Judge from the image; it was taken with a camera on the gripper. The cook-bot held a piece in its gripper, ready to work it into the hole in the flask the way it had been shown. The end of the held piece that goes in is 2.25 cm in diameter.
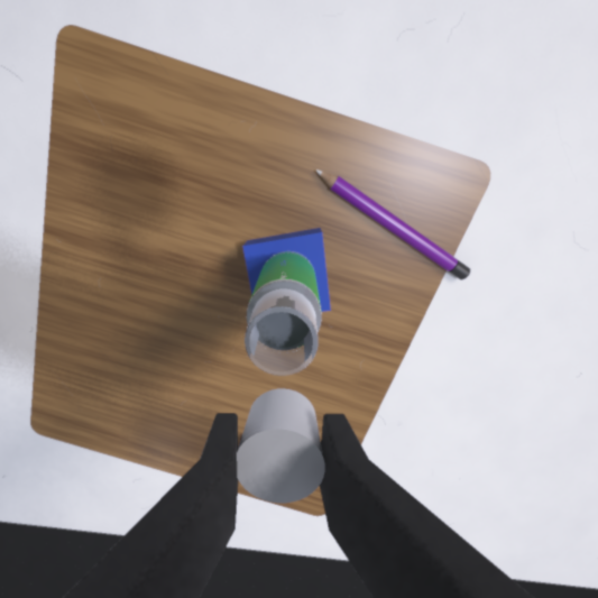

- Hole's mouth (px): [281, 342]
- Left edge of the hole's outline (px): [249, 340]
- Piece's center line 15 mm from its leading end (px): [280, 445]
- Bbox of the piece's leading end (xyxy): [249, 388, 315, 446]
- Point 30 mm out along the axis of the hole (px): [277, 377]
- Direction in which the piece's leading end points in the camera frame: [0.09, -0.42, 0.90]
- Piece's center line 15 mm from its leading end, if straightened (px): [280, 445]
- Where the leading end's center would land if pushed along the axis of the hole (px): [285, 378]

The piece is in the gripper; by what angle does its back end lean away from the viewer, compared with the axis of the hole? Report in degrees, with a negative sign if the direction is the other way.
-0.1

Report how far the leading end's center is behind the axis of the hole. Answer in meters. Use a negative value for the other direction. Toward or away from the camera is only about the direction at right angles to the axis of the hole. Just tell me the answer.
0.0141
